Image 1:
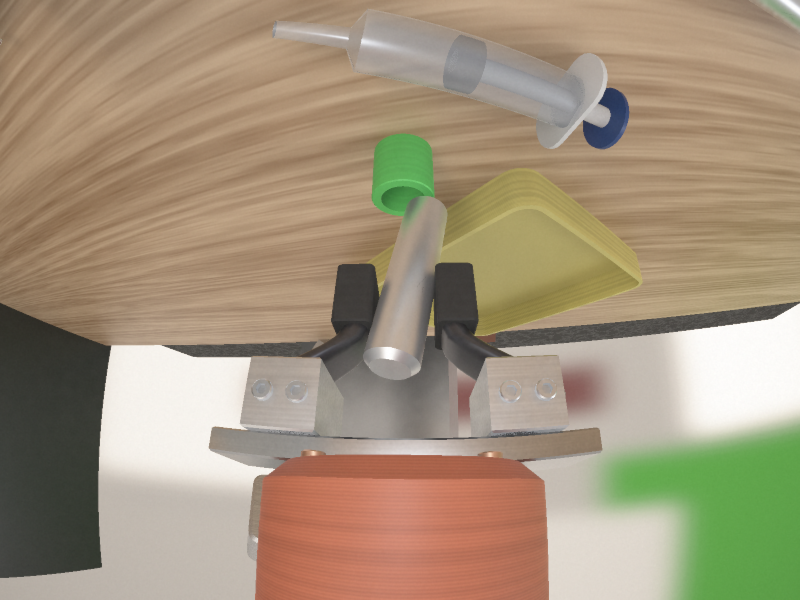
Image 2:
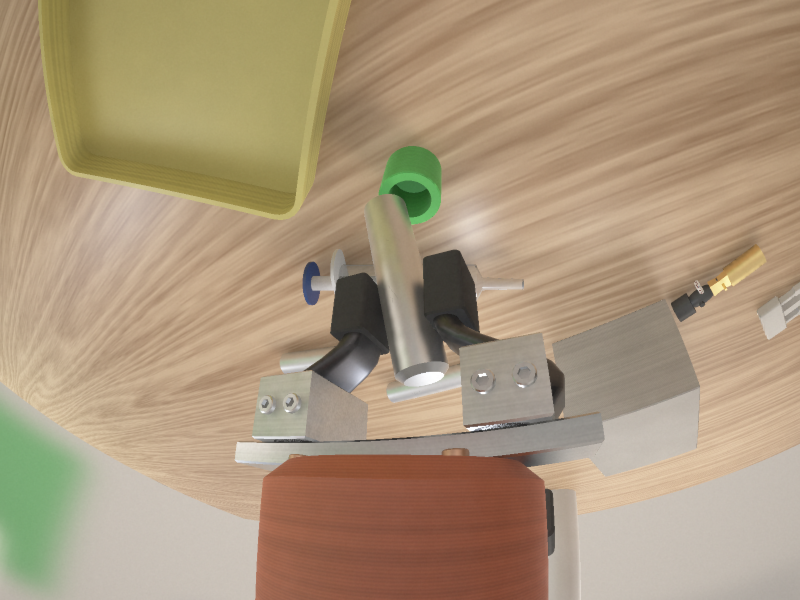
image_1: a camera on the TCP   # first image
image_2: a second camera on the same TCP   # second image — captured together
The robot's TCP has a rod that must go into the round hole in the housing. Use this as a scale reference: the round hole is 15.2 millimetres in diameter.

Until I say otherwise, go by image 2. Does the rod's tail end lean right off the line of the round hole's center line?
yes
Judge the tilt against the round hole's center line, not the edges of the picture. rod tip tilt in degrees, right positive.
-18
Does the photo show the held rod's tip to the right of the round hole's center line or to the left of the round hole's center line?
left
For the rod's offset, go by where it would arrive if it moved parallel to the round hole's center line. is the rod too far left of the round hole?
yes
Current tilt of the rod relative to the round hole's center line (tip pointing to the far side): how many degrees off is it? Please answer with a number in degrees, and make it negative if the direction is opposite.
-10
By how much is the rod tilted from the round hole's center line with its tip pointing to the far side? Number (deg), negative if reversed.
-10
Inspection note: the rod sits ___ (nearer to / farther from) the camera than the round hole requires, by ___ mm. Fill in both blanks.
Farther from, 2.5 mm
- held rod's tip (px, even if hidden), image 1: [427, 209]
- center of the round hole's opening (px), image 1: [403, 199]
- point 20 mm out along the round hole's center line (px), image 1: [402, 250]
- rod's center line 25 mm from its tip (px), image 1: [415, 260]
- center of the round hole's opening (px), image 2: [409, 199]
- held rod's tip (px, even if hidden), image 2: [384, 205]
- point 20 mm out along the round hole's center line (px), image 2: [404, 234]
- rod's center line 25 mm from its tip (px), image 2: [397, 263]
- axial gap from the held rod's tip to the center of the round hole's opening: 2.8 mm
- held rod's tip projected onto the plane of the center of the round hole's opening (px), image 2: [385, 201]
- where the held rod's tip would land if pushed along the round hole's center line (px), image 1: [426, 202]
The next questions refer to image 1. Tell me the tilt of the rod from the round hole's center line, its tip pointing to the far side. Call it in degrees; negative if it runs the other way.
18
